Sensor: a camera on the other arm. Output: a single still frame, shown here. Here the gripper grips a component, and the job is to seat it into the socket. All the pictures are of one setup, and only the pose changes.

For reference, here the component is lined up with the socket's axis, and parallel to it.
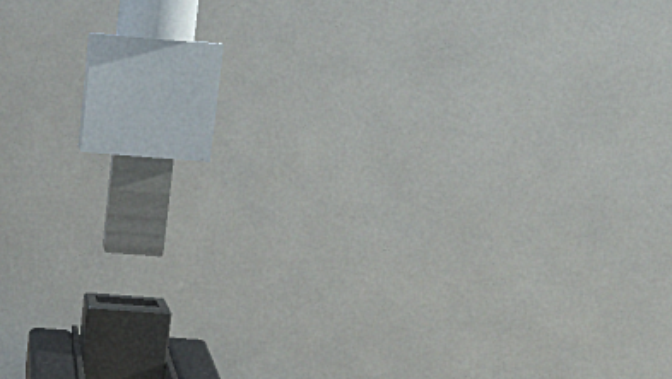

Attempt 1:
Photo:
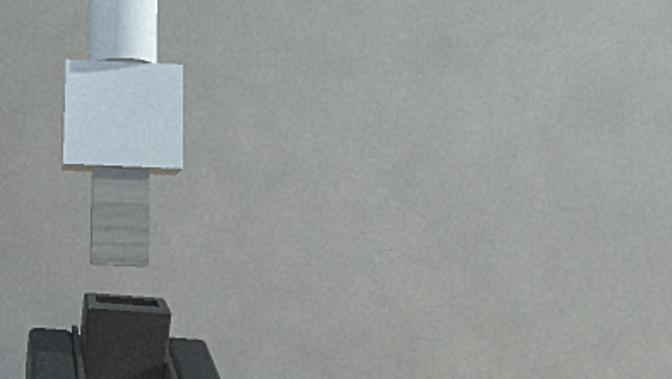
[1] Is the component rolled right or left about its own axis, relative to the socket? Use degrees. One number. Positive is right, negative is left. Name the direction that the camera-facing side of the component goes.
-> 0
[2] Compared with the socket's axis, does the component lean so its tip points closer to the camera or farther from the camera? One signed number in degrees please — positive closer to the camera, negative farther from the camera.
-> 21
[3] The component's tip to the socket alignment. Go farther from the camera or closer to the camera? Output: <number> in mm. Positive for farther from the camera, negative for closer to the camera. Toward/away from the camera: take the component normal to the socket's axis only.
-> -3.3

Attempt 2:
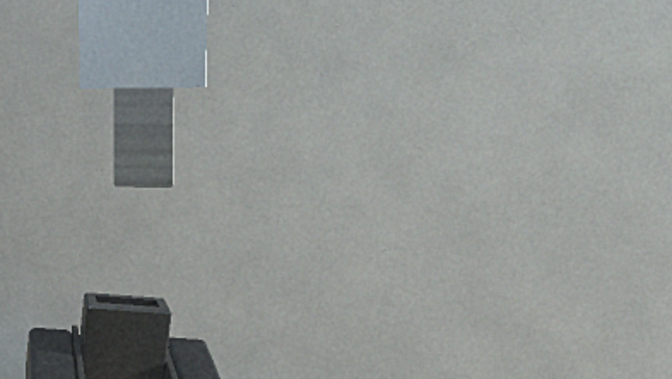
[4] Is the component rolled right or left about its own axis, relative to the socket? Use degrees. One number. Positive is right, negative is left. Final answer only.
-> -14
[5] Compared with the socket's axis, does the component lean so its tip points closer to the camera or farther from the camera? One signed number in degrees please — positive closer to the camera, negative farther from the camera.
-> 3
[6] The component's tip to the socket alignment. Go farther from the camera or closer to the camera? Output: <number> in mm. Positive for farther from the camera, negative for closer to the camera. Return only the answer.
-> -4.3

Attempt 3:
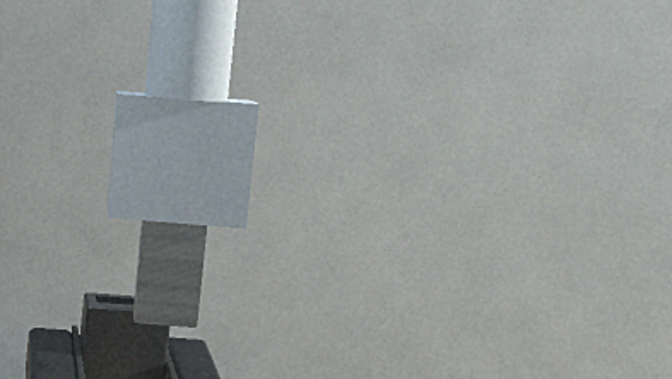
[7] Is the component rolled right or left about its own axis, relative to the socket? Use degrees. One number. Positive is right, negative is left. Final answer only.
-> -4
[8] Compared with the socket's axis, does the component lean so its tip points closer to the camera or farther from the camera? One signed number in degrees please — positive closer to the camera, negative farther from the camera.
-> 1
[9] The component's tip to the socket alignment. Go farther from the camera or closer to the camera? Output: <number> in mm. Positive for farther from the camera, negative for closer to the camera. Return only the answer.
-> 8.0

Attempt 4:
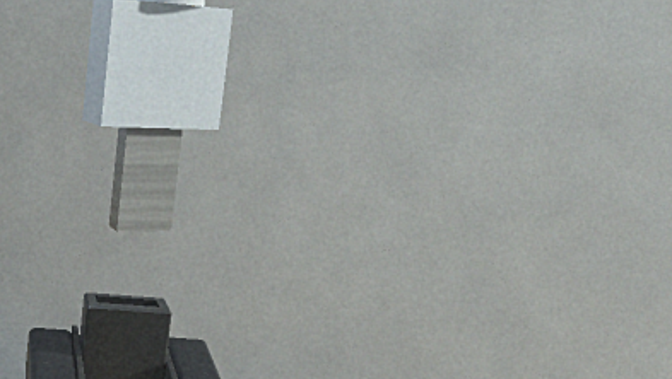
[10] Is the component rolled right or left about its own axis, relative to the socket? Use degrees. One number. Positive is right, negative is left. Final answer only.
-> 21
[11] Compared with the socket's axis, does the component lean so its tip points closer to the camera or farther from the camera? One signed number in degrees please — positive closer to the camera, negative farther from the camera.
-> 0
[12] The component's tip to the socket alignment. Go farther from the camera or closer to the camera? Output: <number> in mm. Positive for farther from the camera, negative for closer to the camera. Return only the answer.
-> 5.0

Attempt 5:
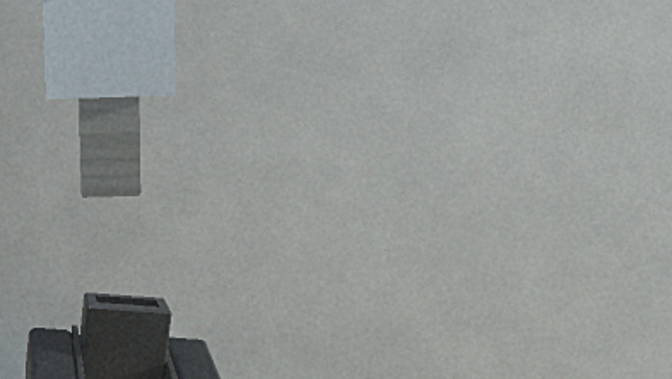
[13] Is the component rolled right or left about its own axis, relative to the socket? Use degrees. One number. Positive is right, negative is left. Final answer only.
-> -1
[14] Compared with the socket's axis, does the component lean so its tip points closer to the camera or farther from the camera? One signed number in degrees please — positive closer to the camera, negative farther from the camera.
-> -1
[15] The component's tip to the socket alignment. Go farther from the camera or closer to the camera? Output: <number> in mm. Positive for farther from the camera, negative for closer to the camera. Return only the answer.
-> -1.2
